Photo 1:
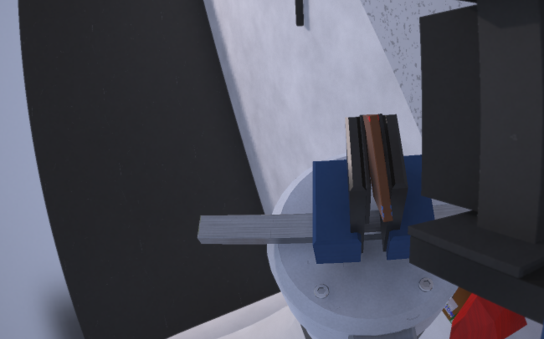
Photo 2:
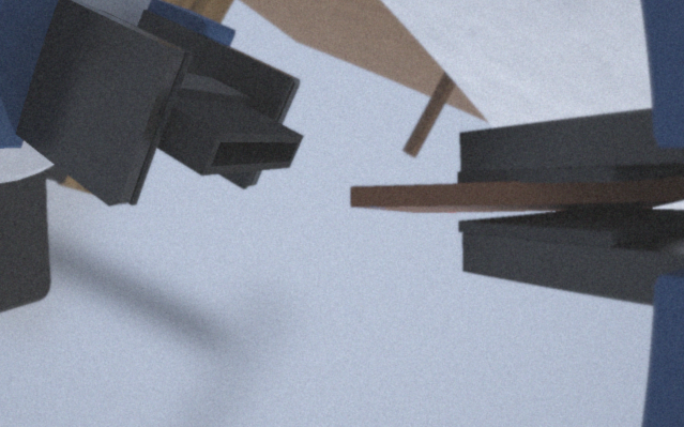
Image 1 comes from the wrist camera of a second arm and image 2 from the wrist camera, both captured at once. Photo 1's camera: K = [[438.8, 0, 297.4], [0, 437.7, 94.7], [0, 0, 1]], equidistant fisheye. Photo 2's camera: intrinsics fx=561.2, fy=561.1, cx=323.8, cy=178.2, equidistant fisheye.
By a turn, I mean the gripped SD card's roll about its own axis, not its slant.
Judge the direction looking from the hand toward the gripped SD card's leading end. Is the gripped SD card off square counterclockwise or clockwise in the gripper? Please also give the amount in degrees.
Clockwise, 5 degrees
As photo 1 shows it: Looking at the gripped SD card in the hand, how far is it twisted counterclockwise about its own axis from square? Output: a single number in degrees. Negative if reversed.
+5
